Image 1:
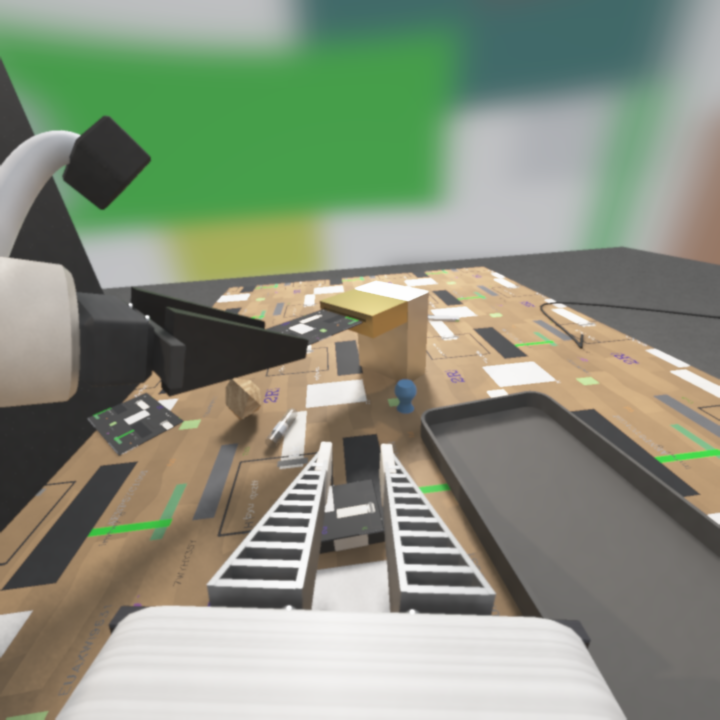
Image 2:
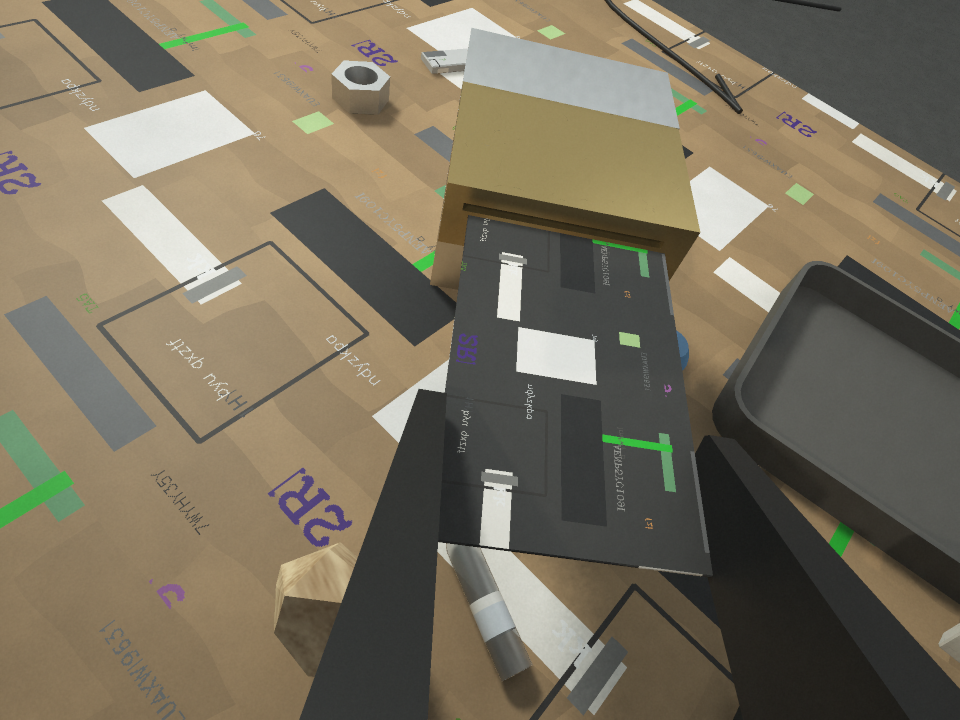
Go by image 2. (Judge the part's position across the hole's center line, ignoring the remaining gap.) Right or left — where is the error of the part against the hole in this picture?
Right
